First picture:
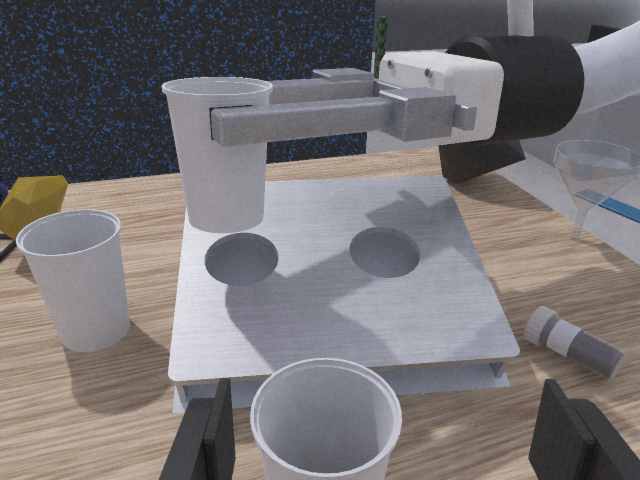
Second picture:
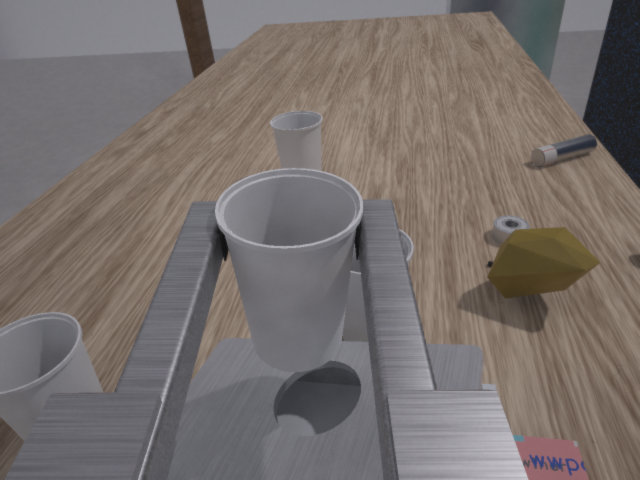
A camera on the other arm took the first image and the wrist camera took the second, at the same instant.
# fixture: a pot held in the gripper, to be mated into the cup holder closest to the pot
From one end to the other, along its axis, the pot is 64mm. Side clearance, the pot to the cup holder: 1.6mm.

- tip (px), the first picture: x=226, y=217
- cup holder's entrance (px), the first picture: x=241, y=257
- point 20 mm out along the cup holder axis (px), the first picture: x=239, y=231
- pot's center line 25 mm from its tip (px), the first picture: x=223, y=170
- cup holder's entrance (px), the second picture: x=316, y=395
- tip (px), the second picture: x=297, y=335
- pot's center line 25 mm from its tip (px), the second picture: x=294, y=291
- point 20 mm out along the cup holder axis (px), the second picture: x=301, y=362
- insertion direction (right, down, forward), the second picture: [0.31, 0.83, 0.46]
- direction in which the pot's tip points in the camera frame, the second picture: [0.01, 0.80, 0.60]
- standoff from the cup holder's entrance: 30.0 mm
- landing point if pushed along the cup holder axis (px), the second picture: x=320, y=384
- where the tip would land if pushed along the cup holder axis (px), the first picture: x=231, y=259
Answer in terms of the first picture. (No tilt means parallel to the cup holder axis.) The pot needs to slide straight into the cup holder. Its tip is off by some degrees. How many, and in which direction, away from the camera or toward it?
19 degrees, toward the camera.
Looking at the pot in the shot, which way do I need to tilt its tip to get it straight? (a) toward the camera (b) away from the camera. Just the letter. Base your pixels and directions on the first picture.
b
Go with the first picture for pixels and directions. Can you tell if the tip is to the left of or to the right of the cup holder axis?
left
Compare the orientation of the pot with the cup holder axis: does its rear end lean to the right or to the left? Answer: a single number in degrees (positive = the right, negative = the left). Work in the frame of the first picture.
2
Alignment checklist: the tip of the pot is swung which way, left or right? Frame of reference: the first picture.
left
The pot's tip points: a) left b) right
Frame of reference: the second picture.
a
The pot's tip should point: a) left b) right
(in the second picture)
b
